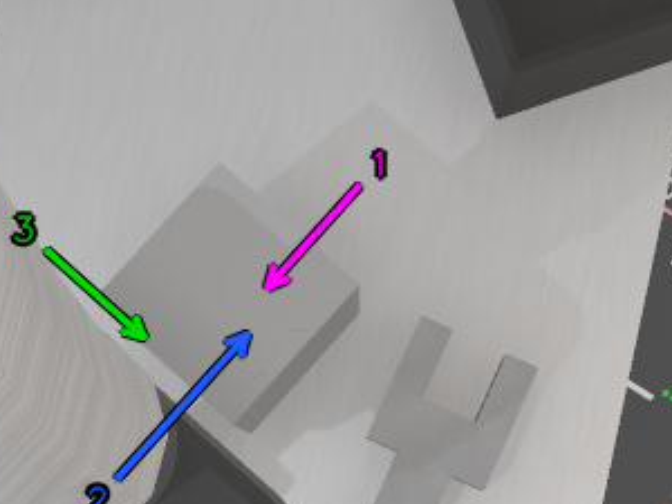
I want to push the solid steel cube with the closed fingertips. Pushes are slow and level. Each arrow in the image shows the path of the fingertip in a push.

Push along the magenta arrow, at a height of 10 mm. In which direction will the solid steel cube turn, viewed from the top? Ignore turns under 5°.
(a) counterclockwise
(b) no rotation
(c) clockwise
b
